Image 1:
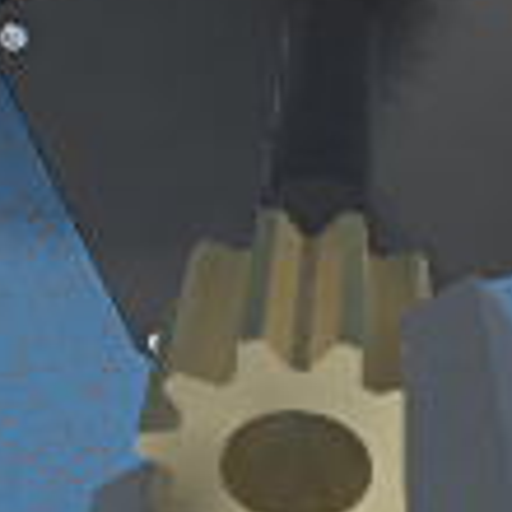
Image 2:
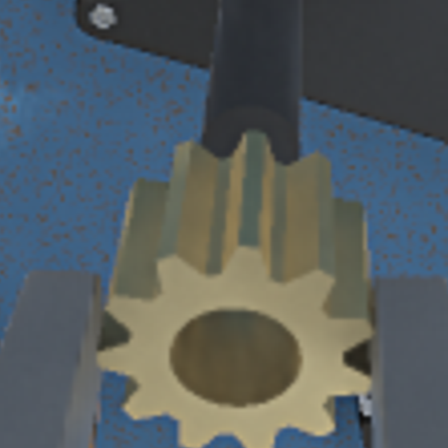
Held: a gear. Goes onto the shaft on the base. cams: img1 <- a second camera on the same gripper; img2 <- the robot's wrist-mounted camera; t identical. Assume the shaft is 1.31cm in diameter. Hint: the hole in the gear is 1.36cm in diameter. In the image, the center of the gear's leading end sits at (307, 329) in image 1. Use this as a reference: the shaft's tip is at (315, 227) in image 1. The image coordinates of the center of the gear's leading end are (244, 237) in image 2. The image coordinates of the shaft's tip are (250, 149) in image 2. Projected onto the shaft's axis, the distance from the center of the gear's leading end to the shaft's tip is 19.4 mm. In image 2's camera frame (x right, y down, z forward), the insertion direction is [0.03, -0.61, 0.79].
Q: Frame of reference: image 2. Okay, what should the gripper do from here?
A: It's lined up and straight, so guide it straight on.
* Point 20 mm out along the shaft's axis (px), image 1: (306, 331)
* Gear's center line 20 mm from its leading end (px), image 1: (296, 461)
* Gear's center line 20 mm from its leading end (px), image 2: (236, 352)
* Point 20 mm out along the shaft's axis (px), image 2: (243, 240)
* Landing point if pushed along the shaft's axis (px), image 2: (250, 149)
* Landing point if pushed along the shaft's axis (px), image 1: (315, 228)
